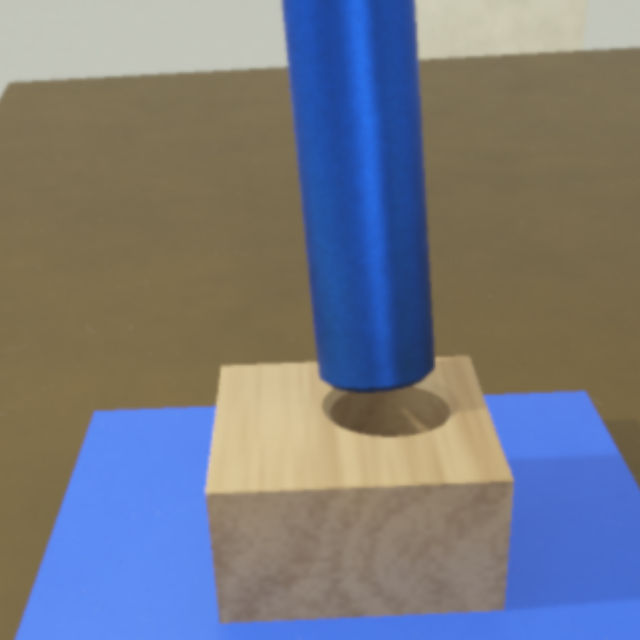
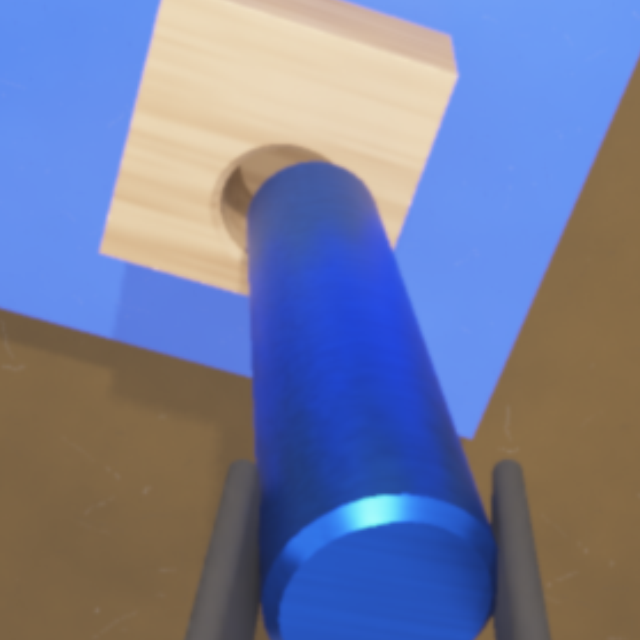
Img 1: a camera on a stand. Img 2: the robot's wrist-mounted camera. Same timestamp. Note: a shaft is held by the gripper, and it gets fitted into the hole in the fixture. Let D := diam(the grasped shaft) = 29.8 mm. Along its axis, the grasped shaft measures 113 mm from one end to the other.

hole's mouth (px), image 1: (390, 404)
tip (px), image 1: (377, 377)
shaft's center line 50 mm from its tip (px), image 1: (361, 174)
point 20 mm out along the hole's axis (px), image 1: (390, 330)
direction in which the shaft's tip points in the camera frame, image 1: [0.09, 0.92, 0.38]
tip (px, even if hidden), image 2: (312, 219)
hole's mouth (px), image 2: (284, 212)
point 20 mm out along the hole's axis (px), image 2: (273, 251)
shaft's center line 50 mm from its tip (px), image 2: (334, 333)
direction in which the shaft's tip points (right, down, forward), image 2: [-0.17, -0.35, 0.92]
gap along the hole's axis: 4 mm
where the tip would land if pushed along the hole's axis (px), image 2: (314, 210)
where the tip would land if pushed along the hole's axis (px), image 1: (377, 393)

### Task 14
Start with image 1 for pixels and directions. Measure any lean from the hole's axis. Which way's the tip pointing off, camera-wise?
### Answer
Toward the camera.

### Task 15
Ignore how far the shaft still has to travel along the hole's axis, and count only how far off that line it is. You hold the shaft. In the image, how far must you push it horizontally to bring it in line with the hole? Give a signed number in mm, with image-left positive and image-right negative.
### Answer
-3 mm

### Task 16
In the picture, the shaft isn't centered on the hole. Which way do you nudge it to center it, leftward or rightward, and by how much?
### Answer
Rightward, 3 mm

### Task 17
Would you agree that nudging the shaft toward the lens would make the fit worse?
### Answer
No

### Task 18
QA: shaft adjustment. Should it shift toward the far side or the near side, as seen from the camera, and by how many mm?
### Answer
Near side, 6 mm

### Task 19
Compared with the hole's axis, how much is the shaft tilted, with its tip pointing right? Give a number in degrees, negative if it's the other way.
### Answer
+4

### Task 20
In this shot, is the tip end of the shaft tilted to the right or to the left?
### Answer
It's tilted to the right.
